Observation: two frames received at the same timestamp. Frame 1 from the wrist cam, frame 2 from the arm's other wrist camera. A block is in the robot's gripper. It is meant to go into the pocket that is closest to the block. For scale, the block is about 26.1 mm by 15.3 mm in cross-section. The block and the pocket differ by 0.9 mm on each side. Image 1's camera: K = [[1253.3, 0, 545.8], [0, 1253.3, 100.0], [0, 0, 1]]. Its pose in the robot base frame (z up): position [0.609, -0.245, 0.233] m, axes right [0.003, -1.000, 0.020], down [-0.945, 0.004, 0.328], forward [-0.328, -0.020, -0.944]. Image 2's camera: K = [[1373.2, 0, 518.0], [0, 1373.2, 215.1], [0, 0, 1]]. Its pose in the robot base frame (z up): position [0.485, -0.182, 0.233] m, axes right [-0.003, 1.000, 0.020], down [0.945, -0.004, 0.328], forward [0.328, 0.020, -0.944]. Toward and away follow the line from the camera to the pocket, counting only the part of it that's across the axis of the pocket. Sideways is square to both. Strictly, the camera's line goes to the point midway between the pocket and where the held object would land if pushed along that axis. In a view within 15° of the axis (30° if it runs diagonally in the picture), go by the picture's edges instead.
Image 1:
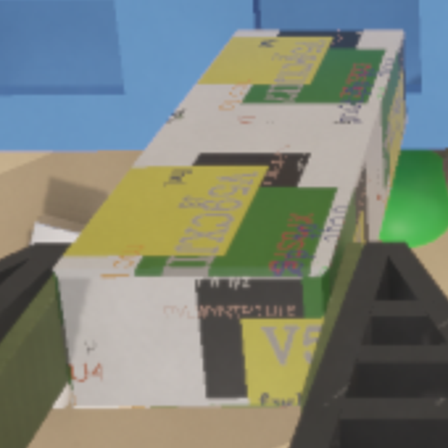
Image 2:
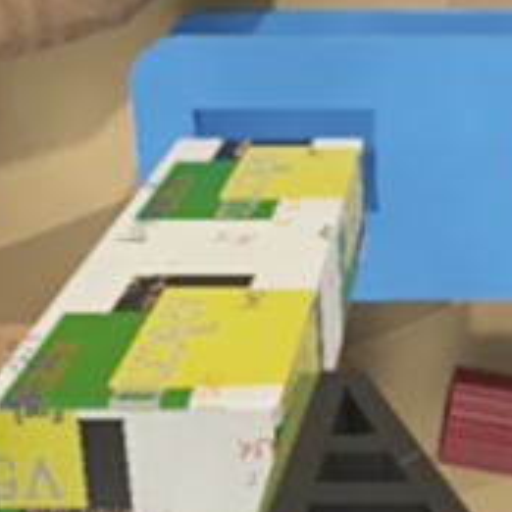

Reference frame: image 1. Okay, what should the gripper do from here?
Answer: It's lined up and straight, so guide it straight in.

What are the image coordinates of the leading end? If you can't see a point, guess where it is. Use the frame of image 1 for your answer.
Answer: (323, 75)

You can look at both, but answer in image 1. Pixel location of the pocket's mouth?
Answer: (338, 46)

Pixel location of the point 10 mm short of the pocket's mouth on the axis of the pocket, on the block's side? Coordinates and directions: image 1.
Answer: (330, 64)

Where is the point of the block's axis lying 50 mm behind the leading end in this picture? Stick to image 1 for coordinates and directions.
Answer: (263, 202)

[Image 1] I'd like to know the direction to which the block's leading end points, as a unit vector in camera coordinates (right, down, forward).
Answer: [-0.02, -0.33, 0.94]

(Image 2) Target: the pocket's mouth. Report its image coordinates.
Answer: (286, 162)

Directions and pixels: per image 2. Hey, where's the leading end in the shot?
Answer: (274, 189)

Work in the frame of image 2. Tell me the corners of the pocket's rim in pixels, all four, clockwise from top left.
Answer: (192, 108), (374, 108), (378, 213), (200, 214)

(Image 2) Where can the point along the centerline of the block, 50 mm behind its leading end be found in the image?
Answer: (208, 328)

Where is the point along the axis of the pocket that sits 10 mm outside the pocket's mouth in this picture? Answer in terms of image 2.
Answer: (277, 181)

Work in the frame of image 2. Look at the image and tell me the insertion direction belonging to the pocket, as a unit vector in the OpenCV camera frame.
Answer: [-0.02, -0.33, 0.94]

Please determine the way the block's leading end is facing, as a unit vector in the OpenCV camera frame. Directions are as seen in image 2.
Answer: [-0.02, -0.33, 0.94]

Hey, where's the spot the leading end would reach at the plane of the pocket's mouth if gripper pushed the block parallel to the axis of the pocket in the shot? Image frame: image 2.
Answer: (288, 159)

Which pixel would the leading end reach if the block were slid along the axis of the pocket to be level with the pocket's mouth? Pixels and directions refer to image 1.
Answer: (336, 48)

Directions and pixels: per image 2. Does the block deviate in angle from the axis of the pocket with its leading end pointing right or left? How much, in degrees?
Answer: 0°
